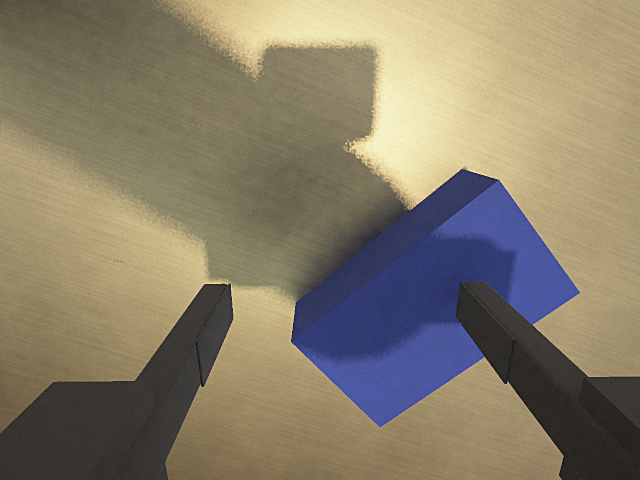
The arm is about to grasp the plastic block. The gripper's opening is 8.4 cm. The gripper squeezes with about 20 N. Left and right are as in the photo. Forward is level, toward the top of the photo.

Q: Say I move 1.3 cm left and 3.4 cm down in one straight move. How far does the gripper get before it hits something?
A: About 1.3 cm
